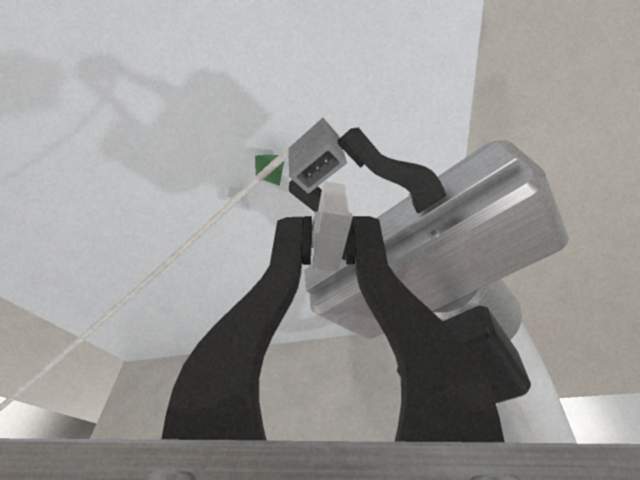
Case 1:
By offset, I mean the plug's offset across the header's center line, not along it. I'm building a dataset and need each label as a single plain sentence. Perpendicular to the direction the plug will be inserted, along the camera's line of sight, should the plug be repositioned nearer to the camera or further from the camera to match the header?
It should be repositioned further from the camera.
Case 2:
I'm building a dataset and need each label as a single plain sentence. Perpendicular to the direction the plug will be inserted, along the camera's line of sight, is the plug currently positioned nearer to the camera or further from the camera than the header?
It is positioned nearer to the camera.
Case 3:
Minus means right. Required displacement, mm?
2.1 mm
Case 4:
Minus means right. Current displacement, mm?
-2.1 mm
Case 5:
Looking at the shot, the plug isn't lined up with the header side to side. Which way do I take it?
Left
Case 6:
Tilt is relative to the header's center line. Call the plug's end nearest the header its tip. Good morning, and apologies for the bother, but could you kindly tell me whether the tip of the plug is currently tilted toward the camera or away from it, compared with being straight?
Away
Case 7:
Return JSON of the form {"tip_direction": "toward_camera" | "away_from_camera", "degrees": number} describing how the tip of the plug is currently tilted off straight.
{"tip_direction": "away_from_camera", "degrees": 12}
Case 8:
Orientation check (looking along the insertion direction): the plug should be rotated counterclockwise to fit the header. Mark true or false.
False
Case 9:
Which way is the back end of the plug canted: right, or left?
It's canted left.
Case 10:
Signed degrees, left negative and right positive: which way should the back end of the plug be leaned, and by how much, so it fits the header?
+4°
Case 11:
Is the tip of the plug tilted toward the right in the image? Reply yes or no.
yes
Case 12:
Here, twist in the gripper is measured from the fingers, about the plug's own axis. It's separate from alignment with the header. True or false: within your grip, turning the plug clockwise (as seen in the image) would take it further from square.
True
